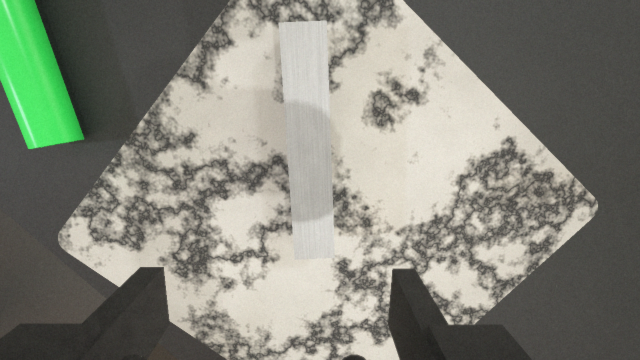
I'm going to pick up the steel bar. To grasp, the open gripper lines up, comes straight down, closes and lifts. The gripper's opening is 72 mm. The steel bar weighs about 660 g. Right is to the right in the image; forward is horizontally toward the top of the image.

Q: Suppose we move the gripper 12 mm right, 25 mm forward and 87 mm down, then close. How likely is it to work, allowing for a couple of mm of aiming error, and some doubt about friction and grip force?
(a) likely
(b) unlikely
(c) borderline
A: a

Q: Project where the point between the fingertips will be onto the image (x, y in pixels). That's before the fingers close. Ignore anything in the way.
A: (315, 167)

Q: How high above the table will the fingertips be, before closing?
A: 16 mm
